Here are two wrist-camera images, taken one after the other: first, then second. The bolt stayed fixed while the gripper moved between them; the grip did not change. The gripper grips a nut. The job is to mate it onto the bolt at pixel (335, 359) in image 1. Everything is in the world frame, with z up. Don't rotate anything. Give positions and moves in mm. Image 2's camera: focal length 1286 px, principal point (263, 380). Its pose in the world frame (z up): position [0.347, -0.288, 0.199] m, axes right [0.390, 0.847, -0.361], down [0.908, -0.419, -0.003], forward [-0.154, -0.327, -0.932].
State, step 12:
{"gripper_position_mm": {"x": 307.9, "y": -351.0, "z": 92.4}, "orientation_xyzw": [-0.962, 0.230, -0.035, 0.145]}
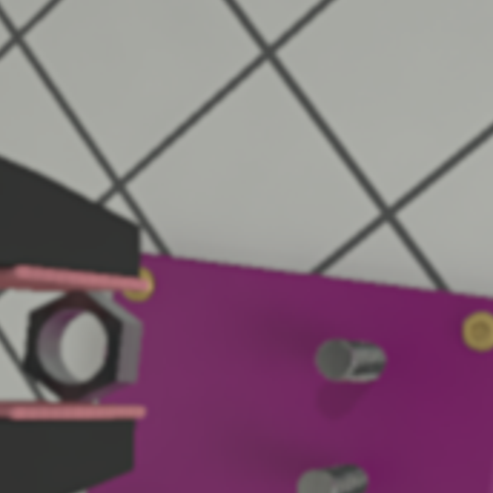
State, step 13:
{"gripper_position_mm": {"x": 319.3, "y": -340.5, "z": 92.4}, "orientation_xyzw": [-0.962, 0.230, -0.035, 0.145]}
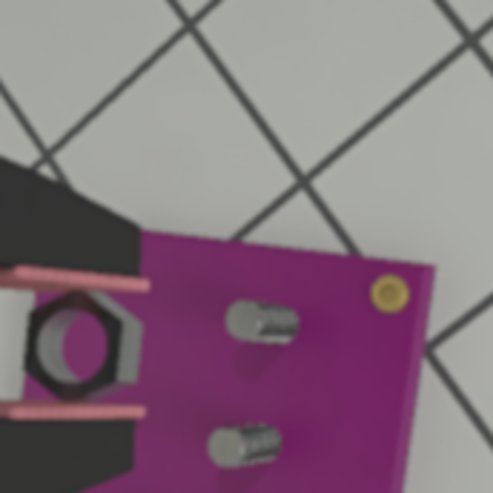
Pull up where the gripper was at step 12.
{"x": 307.9, "y": -351.0, "z": 92.4}
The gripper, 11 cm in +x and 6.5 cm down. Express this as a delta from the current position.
{"x": 110.0, "y": 0.0, "z": -65.0}
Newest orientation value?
[-0.962, 0.230, -0.035, 0.145]
